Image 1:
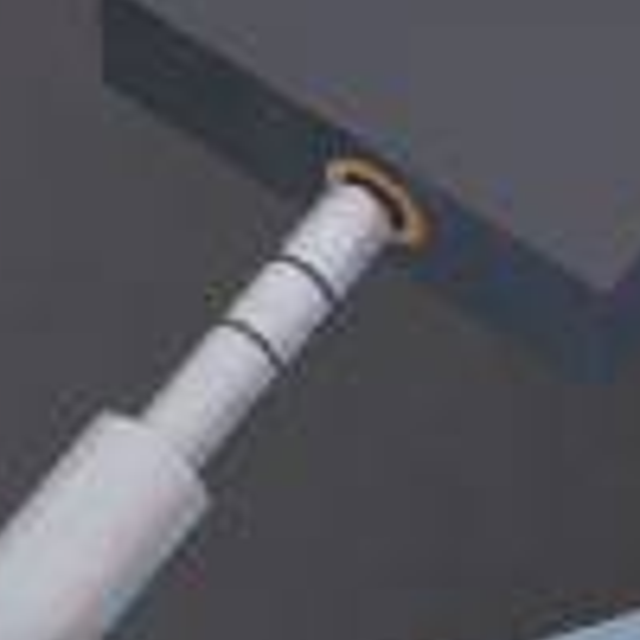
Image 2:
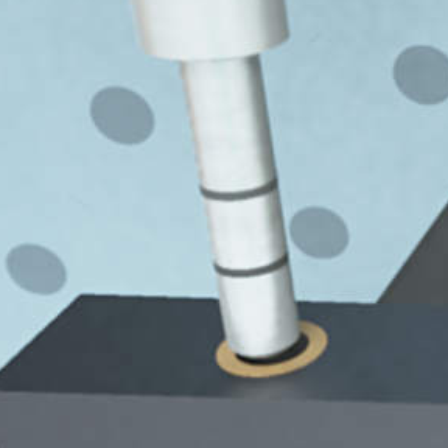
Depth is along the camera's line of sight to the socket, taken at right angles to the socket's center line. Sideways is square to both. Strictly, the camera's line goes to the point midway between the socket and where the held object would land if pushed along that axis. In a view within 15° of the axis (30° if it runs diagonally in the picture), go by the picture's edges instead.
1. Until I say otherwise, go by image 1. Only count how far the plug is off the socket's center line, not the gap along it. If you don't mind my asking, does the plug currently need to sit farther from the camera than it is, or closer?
farther
